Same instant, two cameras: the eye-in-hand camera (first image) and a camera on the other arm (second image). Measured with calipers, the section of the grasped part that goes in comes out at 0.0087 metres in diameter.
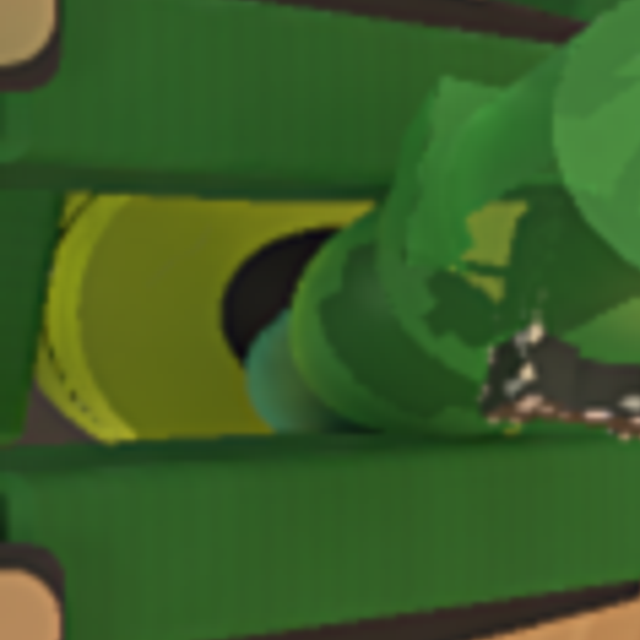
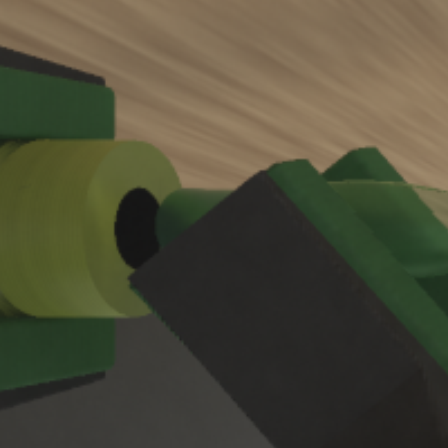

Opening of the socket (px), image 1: (337, 314)
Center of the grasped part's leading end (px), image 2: (181, 224)
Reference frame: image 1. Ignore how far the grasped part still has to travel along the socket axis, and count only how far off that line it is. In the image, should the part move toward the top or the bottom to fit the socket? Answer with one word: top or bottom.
top
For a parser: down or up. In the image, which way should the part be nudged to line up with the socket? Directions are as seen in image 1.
up
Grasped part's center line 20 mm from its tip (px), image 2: (340, 229)
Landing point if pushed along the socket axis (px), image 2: (156, 224)
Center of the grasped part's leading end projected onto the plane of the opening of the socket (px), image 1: (338, 374)
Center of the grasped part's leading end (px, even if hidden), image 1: (351, 377)
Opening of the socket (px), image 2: (140, 228)
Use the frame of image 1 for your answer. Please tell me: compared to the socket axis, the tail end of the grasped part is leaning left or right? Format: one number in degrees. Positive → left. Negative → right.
-0.4
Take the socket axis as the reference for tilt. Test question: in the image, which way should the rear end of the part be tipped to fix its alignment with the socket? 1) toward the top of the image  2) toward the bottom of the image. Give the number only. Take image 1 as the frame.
2
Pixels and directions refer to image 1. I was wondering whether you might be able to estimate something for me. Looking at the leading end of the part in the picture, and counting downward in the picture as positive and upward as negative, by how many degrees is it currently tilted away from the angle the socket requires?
+10.6°
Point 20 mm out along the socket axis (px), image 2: (319, 229)
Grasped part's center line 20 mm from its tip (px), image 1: (449, 320)
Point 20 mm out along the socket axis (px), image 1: (433, 327)
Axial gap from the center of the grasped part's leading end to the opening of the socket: 2.9 mm
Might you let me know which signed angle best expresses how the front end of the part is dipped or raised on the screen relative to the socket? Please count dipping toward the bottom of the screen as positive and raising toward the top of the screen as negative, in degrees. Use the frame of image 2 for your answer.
-1.6°
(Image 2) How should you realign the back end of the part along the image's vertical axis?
Tilt it up
